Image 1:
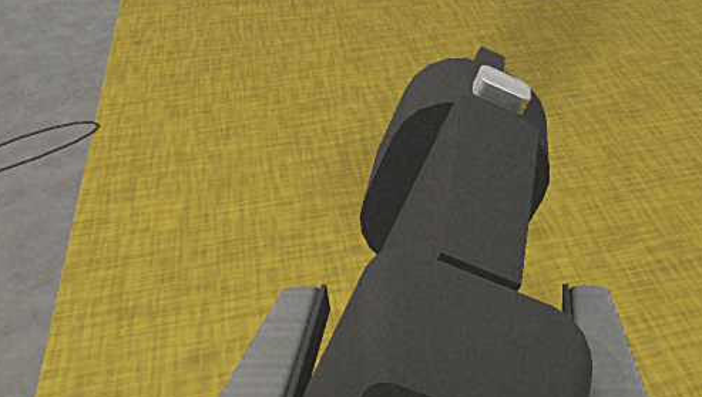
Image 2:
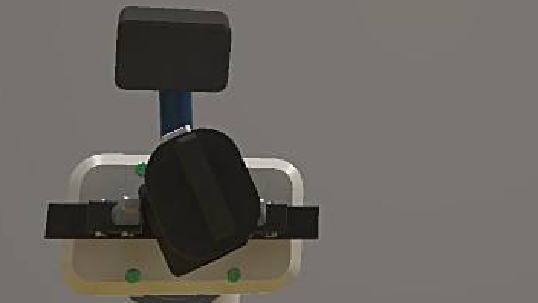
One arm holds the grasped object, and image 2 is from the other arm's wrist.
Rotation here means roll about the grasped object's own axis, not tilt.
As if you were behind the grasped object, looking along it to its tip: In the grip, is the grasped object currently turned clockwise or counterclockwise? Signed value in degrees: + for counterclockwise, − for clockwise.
-27
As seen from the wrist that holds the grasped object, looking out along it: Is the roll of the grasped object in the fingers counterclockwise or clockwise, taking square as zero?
Clockwise
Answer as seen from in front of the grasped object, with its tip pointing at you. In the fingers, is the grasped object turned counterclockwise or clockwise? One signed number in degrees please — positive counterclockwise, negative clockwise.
27
